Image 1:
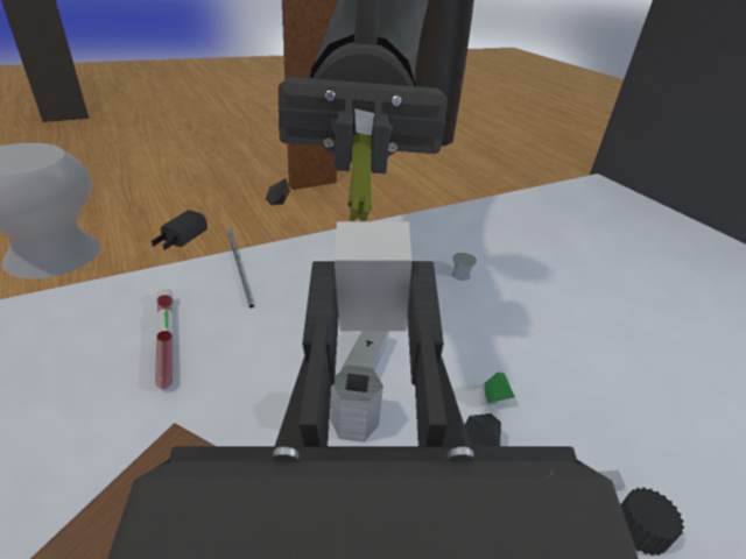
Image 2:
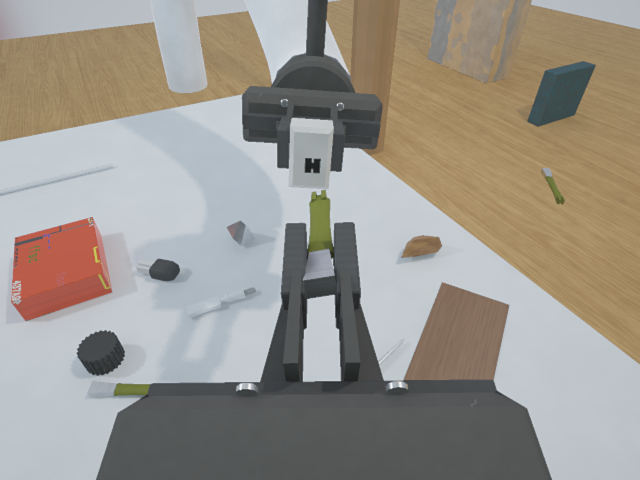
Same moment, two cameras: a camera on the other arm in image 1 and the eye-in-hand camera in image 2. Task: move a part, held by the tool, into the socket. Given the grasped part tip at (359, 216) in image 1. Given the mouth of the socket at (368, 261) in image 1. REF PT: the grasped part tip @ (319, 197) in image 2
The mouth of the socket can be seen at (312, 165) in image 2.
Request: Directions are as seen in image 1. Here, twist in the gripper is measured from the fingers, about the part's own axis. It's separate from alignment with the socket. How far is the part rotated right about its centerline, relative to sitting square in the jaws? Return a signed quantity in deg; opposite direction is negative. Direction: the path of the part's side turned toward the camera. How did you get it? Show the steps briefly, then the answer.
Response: Across its tip, its midline runs from (351, 214) to (367, 218)
Square in the fingers, that would run from (350, 216) to (368, 217)
So it's rolled about 10° right
Answer: 10
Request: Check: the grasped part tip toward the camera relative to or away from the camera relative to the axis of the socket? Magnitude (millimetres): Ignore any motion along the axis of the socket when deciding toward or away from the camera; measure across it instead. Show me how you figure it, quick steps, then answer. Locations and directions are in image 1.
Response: Image 1: tip at (359, 216), socket at (368, 261)
Image 2: tip at (319, 197), socket at (312, 165)
Let g be the gap along the axis, d the offset away from image 1's camera, and s the offset to the right in image 1
s ≈ -3.5 mm
In image 1 it looks 16.3 mm out along the axis: 0.7 g - 0.71 d - 0.01 s = 16.3
In image 2 it looks 13.2 mm out along the axis: 0.34 g + 0.94 d - 0.01 s = 13.2
Solving: g = 27.4 mm, d = 4.1 mm
Answer: Away, 4.1 mm
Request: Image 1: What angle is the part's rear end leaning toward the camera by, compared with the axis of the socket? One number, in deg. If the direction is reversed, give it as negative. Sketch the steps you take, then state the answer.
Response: Tip at (359, 216)
50 mm back along its center line: (362, 139)
If it were straight, that would be at (361, 143)
The difference has a component of 3.2 px toward the camera
At about 2.07 px/mm, that's 3.2 / 2.07 = 1.5 mm
Its rear end leans asin(1.5 / 50) = 2° that way, so its tip points away from the camera
Answer: 2
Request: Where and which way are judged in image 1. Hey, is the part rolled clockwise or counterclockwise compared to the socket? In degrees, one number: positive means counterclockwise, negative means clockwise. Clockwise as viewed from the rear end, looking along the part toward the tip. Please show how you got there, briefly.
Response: Across its tip, its midline runs from (351, 214) to (367, 218)
Matched to the socket, that would run from (350, 216) to (368, 216)
So it's rolled about 14° counterclockwise
Answer: 14
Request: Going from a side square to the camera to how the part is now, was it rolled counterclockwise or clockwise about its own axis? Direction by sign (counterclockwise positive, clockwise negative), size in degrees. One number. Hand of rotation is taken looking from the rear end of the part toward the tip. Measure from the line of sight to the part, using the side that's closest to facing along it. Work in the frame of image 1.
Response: 12
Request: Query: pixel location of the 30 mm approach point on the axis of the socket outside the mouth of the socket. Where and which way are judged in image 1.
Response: (369, 202)
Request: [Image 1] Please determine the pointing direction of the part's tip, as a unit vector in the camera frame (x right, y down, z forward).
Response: [-0.01, 0.75, -0.66]
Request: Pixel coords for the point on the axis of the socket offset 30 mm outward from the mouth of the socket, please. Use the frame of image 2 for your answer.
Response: (311, 189)
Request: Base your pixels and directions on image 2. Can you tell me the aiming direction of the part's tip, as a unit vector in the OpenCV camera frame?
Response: [0.00, -0.47, 0.88]
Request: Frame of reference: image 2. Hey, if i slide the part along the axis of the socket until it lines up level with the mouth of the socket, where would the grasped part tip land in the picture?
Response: (319, 174)
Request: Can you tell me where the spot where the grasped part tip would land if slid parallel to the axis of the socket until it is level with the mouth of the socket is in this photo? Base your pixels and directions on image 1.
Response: (357, 270)
